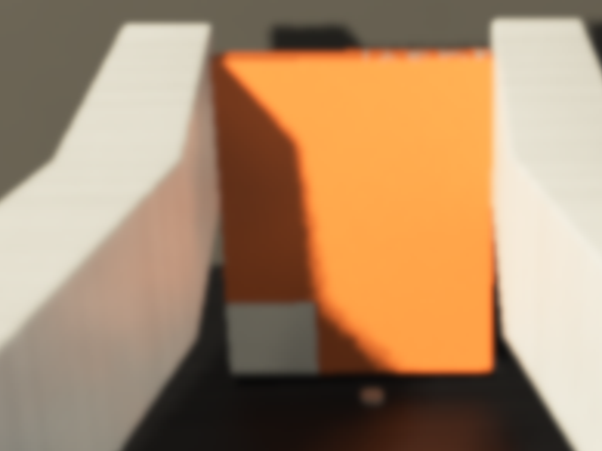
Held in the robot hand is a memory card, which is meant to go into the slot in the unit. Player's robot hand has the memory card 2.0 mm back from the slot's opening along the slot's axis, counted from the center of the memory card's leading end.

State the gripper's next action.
Swing the memory card's back end 3° farther from the camera, pivoting on its leading end. Twist it 5° counterclockwise, as seen from its back end. Move the memory card 1 mm right and 2 mm farther from the camera. Then guide it straight in.

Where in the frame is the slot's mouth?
(369, 371)

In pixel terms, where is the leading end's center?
(361, 366)

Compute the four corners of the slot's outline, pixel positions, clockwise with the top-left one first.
(239, 369), (496, 359), (499, 374), (239, 384)

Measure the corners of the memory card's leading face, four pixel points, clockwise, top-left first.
(233, 361), (489, 358), (490, 371), (231, 374)

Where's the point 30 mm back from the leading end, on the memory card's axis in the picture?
(352, 77)

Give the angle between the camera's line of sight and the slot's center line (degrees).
57°

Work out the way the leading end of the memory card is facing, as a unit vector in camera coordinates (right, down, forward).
[0.02, 0.88, 0.47]

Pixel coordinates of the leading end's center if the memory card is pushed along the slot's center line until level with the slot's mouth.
(361, 384)

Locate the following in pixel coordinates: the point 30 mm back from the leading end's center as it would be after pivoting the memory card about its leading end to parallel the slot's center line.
(359, 69)

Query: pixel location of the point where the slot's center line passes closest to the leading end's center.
(369, 353)

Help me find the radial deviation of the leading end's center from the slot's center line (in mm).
2 mm
